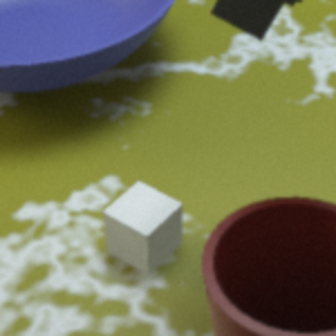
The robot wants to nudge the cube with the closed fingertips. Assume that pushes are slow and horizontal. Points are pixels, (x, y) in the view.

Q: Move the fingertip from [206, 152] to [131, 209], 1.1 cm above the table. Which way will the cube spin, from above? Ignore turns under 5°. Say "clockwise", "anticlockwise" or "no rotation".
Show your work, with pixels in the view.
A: In the view, it goes mostly left.
The center of mass is at [143, 227].
The push's line passes above the center of mass.
Pushing left, above the center of mass, turns it counterclockwise.
Answer: anticlockwise
